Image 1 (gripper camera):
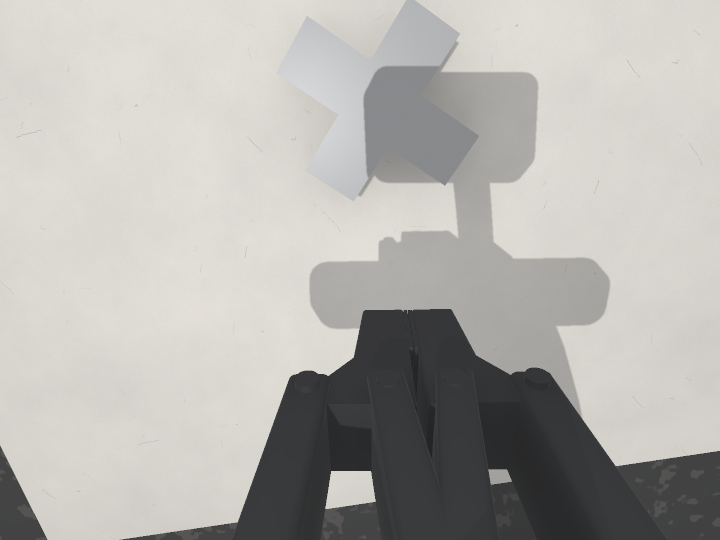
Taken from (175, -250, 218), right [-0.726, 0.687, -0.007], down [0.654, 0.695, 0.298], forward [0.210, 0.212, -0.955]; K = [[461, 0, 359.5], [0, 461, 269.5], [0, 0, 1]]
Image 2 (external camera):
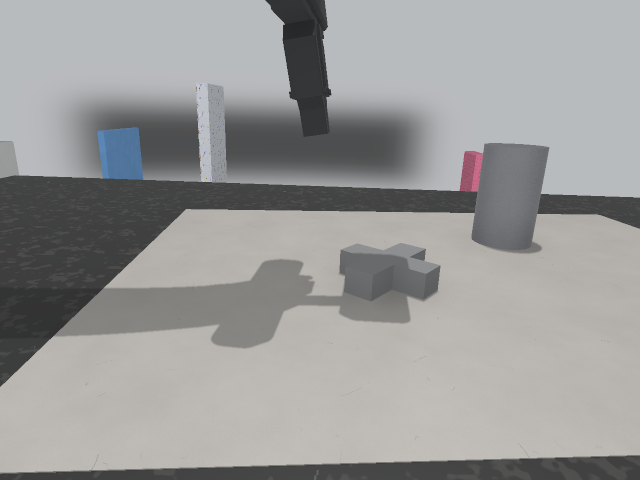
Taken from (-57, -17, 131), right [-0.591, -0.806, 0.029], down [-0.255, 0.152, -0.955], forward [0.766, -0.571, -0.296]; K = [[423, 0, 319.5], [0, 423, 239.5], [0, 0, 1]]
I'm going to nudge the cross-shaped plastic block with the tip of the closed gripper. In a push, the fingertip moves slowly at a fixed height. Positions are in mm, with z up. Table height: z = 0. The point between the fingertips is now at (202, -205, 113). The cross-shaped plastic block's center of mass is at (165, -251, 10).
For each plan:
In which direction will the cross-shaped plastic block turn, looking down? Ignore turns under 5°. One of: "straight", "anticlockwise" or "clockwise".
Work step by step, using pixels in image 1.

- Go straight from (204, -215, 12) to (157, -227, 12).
Center of mass: (378, 106)
Path: (369, 229) to (430, 137)
Looking along the push, its line passes 26 mm right of the center of mass.
Pushing on the right turns it counterclockwise.
Answer: anticlockwise
